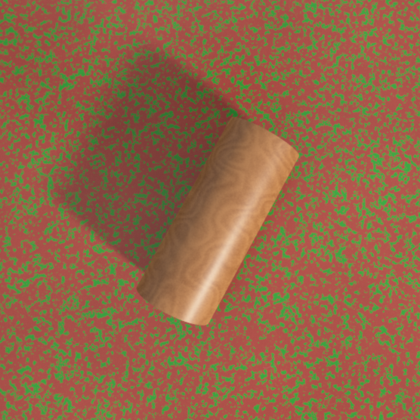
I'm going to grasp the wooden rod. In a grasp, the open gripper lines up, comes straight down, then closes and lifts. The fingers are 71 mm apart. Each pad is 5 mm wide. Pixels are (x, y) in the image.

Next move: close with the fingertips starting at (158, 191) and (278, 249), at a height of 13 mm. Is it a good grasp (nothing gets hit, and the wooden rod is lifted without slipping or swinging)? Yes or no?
Yes
